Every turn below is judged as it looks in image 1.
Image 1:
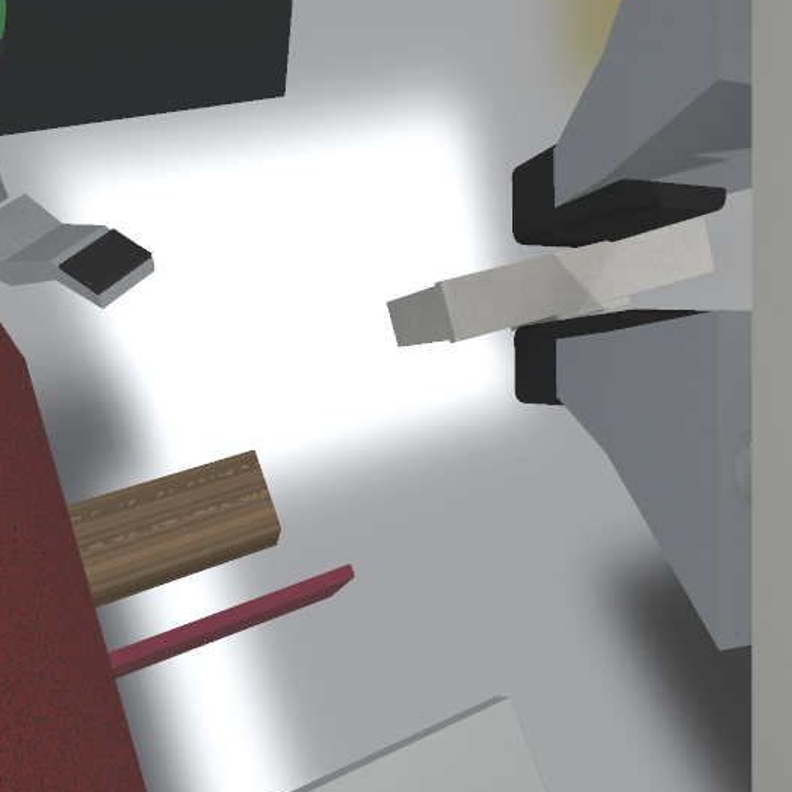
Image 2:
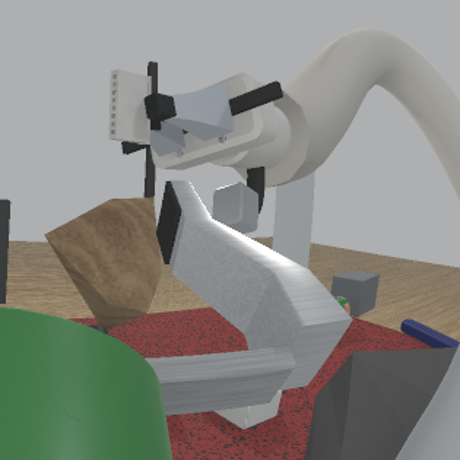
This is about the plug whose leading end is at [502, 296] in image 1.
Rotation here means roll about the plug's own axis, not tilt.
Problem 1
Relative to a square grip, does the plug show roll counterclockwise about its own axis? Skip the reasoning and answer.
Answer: Yes
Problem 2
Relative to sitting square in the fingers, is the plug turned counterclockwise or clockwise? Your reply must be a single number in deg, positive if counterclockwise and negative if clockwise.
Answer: 14
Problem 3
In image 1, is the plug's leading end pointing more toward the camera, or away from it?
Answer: Away
